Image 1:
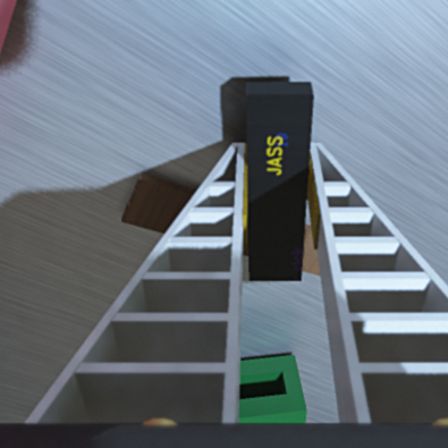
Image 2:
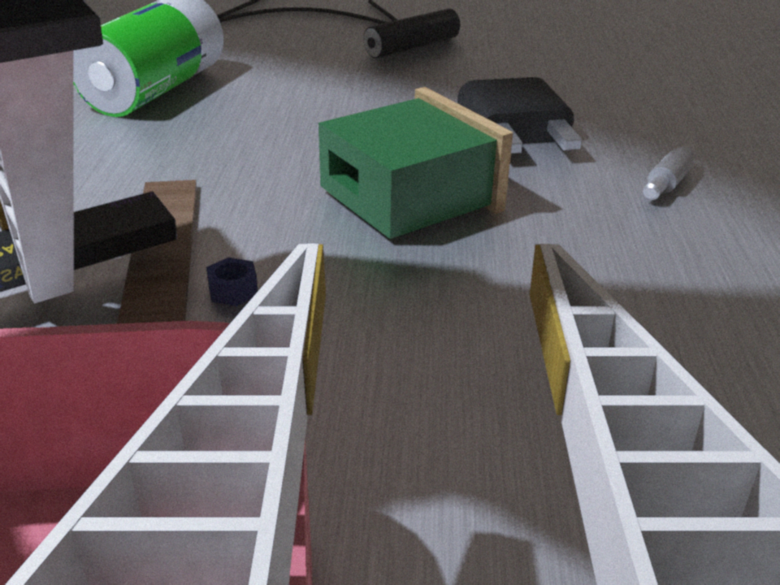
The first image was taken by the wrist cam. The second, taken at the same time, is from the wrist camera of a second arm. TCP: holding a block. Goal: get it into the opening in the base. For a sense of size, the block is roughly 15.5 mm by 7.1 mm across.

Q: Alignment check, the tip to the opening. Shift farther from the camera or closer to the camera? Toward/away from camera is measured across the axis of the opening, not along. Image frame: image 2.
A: Closer
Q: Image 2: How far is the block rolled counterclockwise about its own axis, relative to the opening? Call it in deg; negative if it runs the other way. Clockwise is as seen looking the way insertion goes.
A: -7
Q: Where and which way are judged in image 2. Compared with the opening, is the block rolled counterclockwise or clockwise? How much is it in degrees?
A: 7° clockwise
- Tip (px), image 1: [274, 272]
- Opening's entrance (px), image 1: [260, 385]
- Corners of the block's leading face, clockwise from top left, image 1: [249, 264], [299, 264], [301, 281], [248, 281]
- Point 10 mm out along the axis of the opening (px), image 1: [260, 368]
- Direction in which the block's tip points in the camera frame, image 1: [0.00, 0.82, 0.57]
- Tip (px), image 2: [165, 214]
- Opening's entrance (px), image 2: [343, 172]
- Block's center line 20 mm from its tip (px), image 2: [95, 234]
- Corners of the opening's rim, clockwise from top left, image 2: [328, 149], [358, 169], [358, 197], [329, 175]
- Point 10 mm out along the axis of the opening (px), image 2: [315, 180]
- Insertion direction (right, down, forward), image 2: [0.82, -0.31, 0.48]
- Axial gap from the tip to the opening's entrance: 57.0 mm
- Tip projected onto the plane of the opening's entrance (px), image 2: [336, 167]
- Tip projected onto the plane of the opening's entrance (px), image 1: [271, 384]
